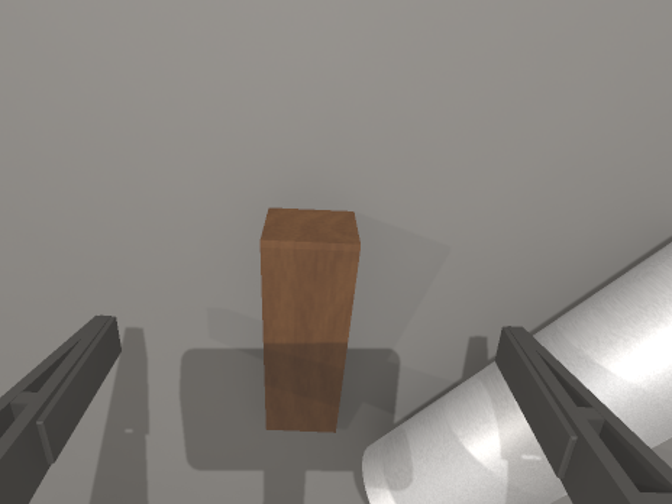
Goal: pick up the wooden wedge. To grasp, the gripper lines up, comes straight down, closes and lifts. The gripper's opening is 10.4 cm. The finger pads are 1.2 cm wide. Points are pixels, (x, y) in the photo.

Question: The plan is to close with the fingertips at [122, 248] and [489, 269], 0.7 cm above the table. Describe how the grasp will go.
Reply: It's held firmly, and lifts cleanly.
